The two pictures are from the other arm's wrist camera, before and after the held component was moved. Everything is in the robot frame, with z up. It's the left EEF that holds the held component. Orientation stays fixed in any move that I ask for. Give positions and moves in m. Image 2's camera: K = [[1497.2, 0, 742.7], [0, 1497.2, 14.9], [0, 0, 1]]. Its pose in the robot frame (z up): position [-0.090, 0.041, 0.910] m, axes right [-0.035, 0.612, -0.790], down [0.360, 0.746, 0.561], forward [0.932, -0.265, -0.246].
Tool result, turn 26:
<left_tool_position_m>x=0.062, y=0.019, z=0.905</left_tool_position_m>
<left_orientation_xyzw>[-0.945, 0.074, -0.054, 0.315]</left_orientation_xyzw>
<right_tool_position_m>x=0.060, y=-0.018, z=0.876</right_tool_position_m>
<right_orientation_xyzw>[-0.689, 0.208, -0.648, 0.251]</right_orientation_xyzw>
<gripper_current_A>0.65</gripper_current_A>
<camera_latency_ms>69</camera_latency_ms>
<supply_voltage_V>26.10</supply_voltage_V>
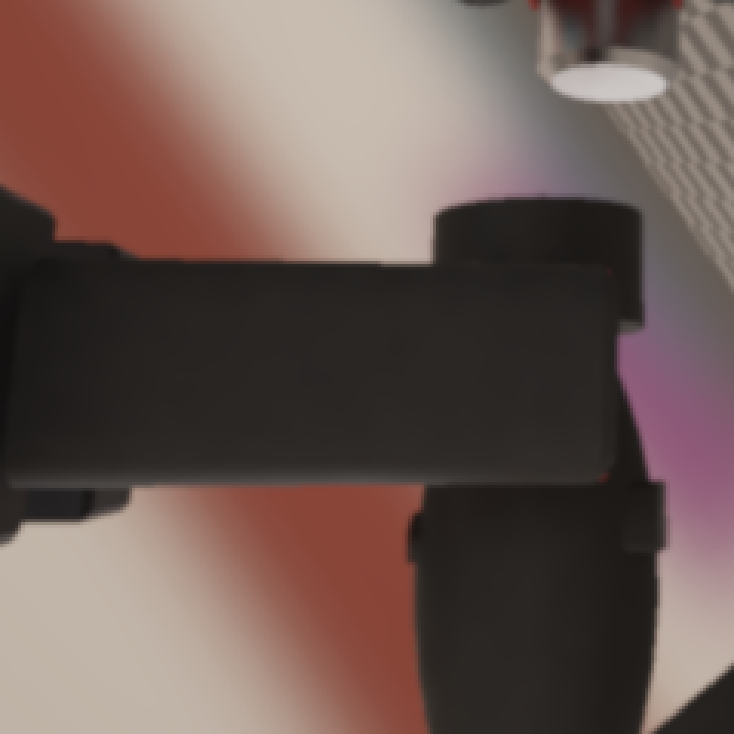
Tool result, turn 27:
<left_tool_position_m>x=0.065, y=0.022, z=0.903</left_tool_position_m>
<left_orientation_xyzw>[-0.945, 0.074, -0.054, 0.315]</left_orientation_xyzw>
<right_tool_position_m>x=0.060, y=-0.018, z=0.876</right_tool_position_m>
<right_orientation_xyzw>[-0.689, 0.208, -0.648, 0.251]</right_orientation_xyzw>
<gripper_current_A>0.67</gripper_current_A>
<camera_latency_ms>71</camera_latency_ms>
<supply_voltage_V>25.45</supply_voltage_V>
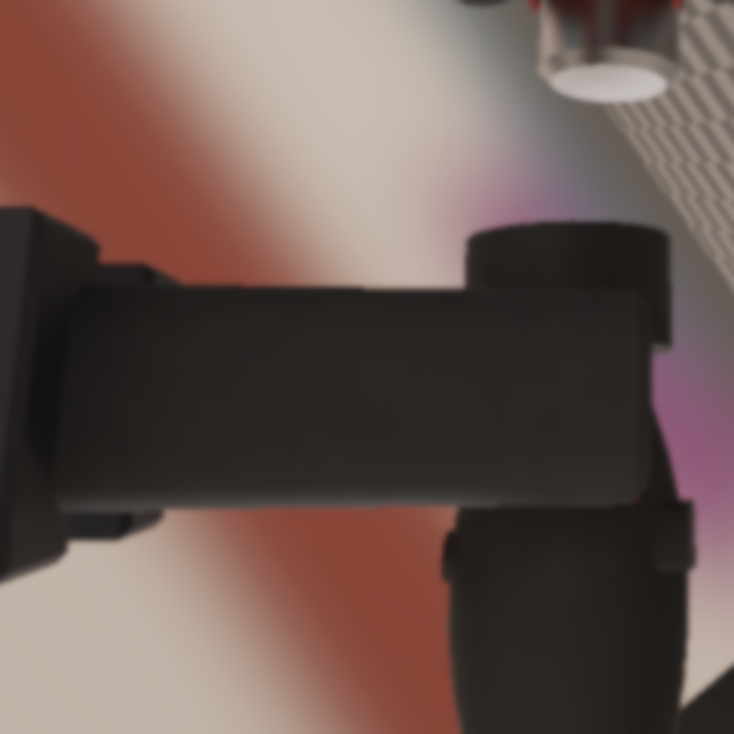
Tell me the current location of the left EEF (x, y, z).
x=0.065, y=0.022, z=0.903
